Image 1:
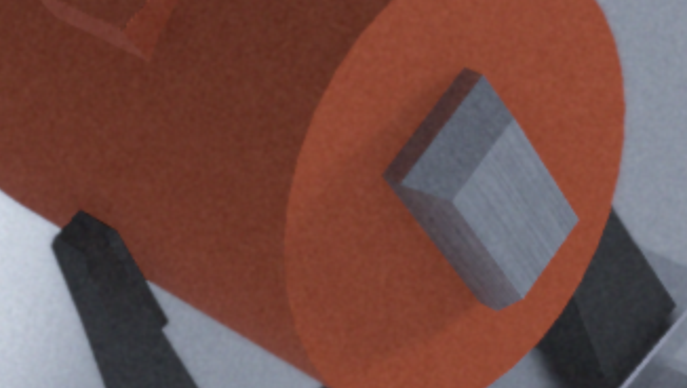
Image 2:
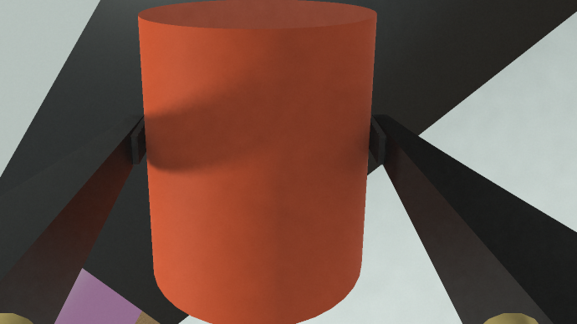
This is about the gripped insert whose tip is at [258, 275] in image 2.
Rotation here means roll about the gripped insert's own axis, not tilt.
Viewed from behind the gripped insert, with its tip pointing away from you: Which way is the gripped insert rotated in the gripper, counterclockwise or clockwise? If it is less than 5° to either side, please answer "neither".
Clockwise

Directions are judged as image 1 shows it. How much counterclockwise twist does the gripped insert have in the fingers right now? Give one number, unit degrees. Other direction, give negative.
12

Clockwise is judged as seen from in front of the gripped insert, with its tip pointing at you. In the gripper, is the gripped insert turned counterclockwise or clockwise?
Counterclockwise

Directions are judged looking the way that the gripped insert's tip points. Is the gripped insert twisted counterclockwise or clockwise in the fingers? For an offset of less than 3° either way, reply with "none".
Clockwise
